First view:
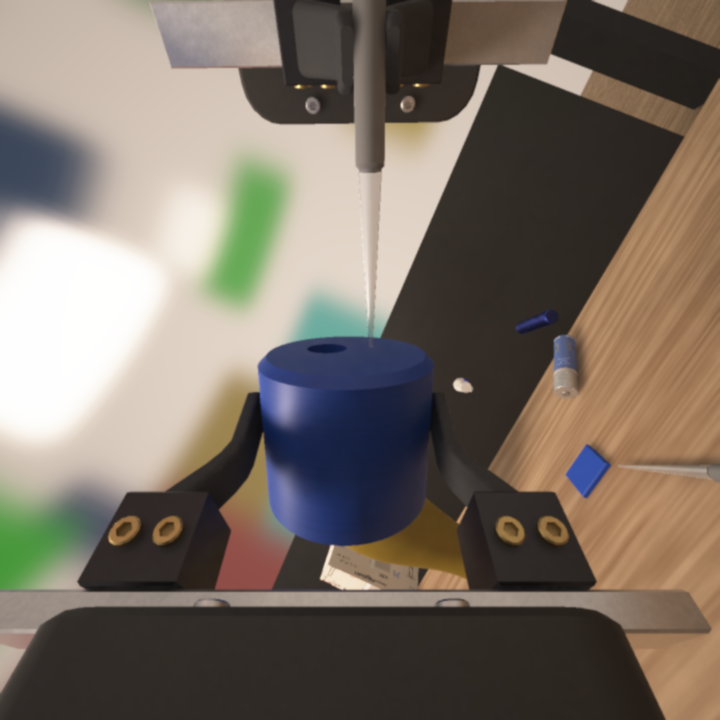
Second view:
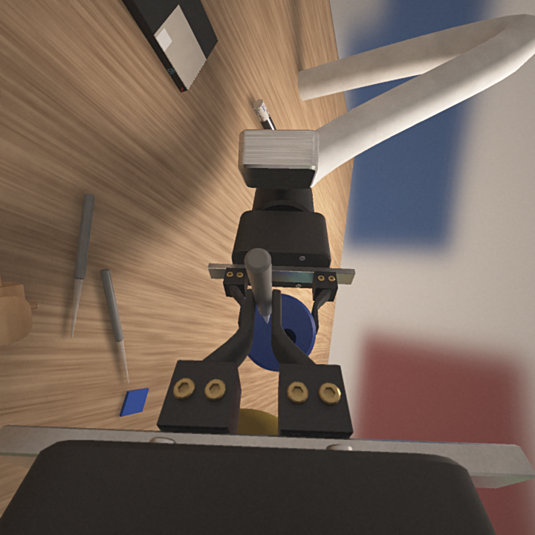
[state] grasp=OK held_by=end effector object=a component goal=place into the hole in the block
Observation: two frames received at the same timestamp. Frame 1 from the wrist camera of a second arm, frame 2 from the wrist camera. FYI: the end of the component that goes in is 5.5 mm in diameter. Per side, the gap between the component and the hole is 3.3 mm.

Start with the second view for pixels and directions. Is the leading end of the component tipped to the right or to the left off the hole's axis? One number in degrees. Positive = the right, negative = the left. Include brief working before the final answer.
Leading end at (267,322)
50 mm back along its center line: (264,306)
If it were straight, that would be at (262,316)
The difference has a component of 2.2 px to the right
At about 2.2 px/mm, that's 2.2 / 2.2 = 1.0 mm
Its back end leans asin(1.0 / 50) = 1° that way, so its leading end points to the left
Final answer: -1
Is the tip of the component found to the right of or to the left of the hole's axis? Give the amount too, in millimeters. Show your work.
Leading end at (267,322), hole at (286,338)
Gap along the axis ≈ 2.5 mm
Pushed straight in, it lands at (267,323)
Its miss has a component of 19.2 px to the left
Scale that way ≈ 1.54 px/mm
Offset = 19.2 / 1.54 = 12.5 mm
Final answer: Left, 12.5 mm
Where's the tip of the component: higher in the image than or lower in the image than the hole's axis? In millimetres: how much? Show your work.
Leading end at (267,322), hole at (286,338)
Gap along the axis ≈ 2.5 mm
Pushed straight in, it lands at (267,323)
Its miss has a component of 15.0 px toward the top of the picture
Scale that way ≈ 1.59 px/mm
Offset = 15.0 / 1.59 = 9.4 mm
Final answer: Higher, 9.4 mm
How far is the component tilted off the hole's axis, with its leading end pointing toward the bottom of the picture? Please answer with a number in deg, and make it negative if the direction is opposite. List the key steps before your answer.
Leading end at (267,322)
50 mm back along its center line: (264,306)
If it were straight, that would be at (262,316)
The difference has a component of 9.4 px toward the top of the picture
At about 2.22 px/mm, that's 9.4 / 2.22 = 4.2 mm
Its back end leans asin(4.2 / 50) = 5° that way, so its leading end points toward the bottom of the picture
Final answer: 5
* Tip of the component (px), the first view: (370,346)
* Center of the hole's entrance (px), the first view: (327,348)
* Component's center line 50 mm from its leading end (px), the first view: (369,134)
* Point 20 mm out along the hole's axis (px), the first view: (325,280)
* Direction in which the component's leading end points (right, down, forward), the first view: [0.02, 0.94, 0.35]
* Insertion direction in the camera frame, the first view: [0.00, 0.96, 0.27]
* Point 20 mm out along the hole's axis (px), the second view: (288,338)
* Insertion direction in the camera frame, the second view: [0.04, 0.28, 0.96]
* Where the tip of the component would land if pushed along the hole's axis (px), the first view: (370,355)
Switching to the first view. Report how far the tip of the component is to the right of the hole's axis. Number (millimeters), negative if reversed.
12.7
